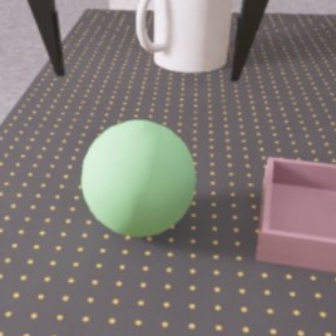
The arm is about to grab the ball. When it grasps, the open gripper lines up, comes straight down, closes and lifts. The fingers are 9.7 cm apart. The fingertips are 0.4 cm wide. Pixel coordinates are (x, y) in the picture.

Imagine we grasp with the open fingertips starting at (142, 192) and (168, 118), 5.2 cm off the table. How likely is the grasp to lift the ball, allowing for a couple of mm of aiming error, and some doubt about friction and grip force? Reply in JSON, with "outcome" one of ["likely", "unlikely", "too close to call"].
{"outcome": "too close to call"}
